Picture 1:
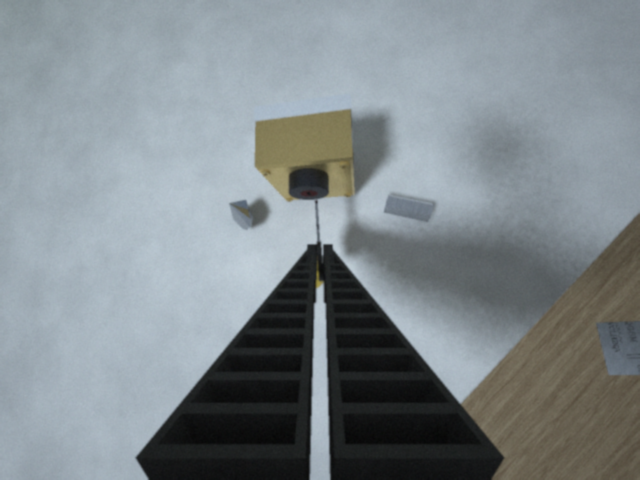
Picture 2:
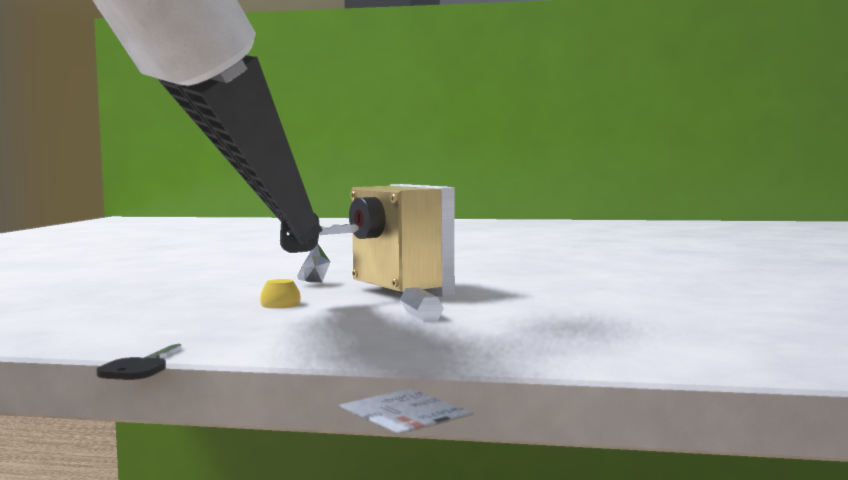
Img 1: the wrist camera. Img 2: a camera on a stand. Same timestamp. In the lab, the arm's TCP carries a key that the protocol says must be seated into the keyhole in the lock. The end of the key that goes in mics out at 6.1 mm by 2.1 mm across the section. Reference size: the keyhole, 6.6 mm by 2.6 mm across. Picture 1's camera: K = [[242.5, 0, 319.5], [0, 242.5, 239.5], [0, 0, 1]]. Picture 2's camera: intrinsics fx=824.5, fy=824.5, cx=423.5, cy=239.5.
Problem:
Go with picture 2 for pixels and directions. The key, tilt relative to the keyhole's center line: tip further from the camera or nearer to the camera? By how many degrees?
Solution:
2° further
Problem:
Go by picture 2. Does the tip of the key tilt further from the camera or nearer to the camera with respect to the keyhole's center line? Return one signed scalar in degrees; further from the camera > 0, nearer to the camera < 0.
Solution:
2
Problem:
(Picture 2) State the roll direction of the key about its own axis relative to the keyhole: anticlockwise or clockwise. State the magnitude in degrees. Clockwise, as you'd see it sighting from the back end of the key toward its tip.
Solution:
Hard to tell from this view: probably between 20° clockwise and 8° anticlockwise. A closer look or another angle would help.
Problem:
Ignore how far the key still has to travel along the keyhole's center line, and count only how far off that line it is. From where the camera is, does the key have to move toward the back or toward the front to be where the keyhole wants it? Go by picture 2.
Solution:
back
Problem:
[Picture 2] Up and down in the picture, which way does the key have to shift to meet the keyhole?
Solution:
Up
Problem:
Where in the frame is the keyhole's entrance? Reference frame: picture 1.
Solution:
[309, 193]
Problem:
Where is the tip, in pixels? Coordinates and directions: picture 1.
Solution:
[316, 200]
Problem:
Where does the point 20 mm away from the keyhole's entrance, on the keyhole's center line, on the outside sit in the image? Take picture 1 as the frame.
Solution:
[309, 222]
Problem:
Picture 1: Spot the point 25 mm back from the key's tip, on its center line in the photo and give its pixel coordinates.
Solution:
[318, 235]
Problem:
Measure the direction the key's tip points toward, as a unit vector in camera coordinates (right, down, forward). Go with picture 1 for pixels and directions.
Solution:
[-0.06, -0.98, 0.17]
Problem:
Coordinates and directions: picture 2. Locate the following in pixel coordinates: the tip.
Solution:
[357, 227]
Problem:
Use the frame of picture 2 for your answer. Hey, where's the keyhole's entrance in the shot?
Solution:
[358, 218]
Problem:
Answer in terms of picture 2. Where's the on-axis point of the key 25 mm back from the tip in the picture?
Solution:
[324, 229]
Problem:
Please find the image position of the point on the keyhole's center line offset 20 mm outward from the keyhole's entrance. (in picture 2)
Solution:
[332, 220]
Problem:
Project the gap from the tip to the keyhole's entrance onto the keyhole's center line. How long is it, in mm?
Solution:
3.4 mm
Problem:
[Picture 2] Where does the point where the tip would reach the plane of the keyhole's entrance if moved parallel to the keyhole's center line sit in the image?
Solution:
[362, 227]
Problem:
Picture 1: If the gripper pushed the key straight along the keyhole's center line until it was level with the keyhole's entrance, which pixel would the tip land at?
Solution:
[316, 195]
